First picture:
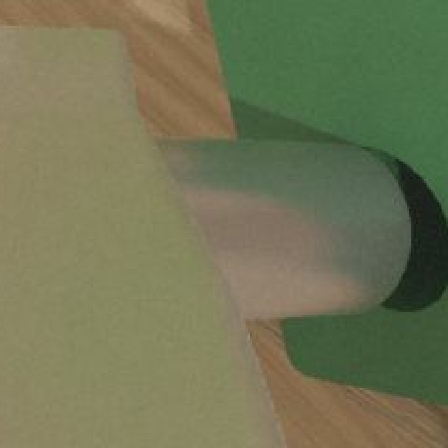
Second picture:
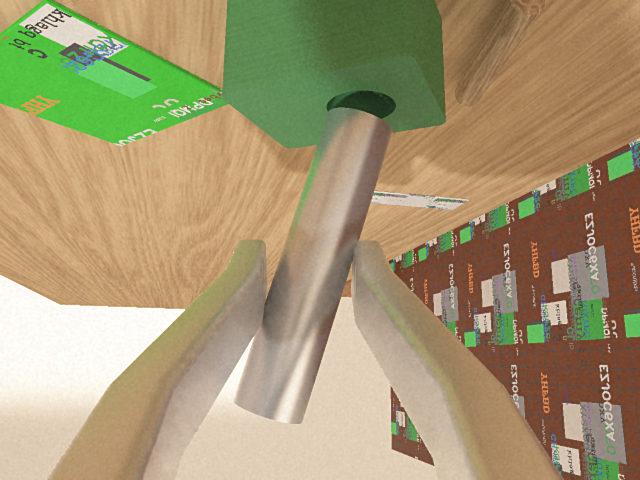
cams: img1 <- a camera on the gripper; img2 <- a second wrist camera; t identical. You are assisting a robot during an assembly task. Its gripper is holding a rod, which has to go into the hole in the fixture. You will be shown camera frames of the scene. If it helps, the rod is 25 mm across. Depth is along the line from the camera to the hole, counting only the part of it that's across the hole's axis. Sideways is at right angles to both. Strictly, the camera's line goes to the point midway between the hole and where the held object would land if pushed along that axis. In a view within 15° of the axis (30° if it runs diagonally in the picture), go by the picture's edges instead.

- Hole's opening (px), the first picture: (380, 229)
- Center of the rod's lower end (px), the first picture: (340, 227)
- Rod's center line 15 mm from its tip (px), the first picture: (269, 228)
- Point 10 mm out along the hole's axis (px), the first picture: (335, 250)
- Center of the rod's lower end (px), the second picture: (359, 123)
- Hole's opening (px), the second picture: (361, 107)
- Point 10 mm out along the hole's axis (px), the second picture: (361, 132)
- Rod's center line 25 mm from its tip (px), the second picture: (339, 186)
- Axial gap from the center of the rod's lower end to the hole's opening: 4.9 mm
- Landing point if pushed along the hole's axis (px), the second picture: (359, 111)
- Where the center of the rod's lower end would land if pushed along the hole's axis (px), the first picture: (362, 218)

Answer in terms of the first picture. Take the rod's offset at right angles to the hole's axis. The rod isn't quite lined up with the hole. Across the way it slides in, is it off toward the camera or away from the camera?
away

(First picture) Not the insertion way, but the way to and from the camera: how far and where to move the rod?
2.3 mm closer to the camera

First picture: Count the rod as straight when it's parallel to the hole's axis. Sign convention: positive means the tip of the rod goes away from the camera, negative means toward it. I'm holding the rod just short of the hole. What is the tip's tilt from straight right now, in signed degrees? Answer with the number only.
9

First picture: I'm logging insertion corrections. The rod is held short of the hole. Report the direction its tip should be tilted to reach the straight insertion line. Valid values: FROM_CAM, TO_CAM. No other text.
TO_CAM

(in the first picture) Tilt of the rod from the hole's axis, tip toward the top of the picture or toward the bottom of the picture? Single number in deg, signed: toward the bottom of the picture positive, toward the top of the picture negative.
15

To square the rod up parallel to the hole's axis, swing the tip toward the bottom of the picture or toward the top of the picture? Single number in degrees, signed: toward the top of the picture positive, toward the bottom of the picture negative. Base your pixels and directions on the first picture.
15

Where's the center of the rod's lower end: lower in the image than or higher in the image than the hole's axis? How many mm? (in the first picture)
2.5 mm higher

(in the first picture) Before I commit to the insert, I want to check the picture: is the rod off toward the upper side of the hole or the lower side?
It's off toward the upper side in the picture.
